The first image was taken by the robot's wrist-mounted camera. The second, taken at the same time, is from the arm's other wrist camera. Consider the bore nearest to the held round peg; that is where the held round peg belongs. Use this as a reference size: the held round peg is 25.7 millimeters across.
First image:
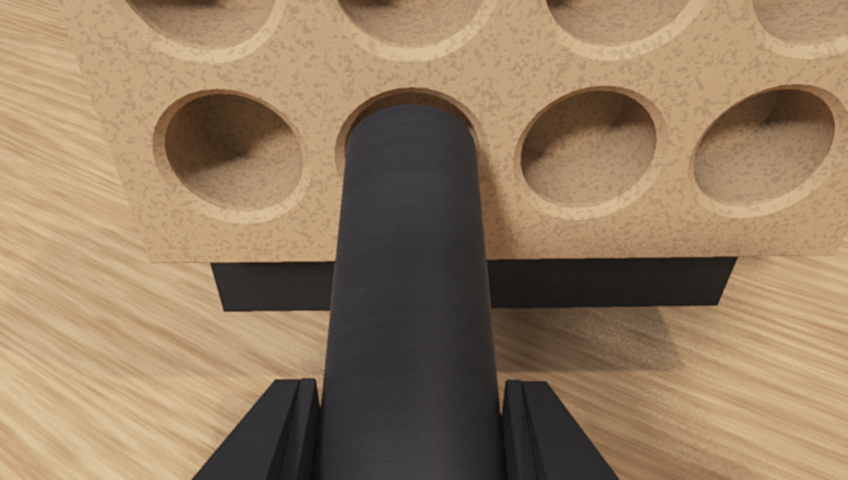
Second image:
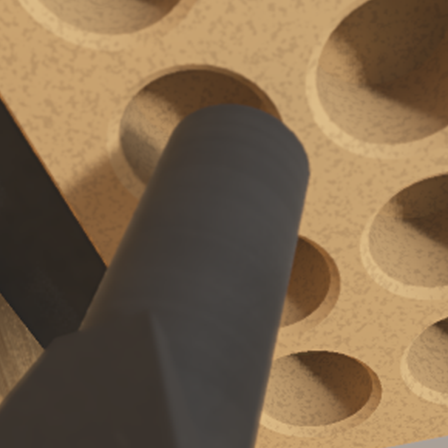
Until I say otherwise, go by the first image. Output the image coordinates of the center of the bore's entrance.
(412, 159)

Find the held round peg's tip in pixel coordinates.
(411, 155)

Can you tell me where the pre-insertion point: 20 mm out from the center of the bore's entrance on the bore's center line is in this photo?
(412, 212)

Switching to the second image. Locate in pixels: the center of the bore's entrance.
(195, 147)

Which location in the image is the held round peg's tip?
(236, 167)

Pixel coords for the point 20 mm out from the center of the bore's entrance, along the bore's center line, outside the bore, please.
(193, 209)

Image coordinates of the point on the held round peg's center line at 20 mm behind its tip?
(210, 244)

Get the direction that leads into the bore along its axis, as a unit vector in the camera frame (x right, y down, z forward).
[0.04, -0.62, 0.78]

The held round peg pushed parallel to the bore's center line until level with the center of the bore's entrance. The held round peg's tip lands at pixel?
(234, 133)

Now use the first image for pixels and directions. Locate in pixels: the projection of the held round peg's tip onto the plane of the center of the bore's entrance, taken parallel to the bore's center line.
(410, 127)

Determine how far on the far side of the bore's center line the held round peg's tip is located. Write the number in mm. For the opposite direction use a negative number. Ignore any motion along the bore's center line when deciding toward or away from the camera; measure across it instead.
-8.0

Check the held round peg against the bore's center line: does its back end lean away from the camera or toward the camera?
away

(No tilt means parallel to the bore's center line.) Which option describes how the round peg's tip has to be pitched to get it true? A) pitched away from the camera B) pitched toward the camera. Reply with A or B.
A

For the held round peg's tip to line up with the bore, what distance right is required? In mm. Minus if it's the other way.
0.1

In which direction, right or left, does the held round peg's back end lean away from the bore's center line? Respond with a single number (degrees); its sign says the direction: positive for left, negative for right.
1
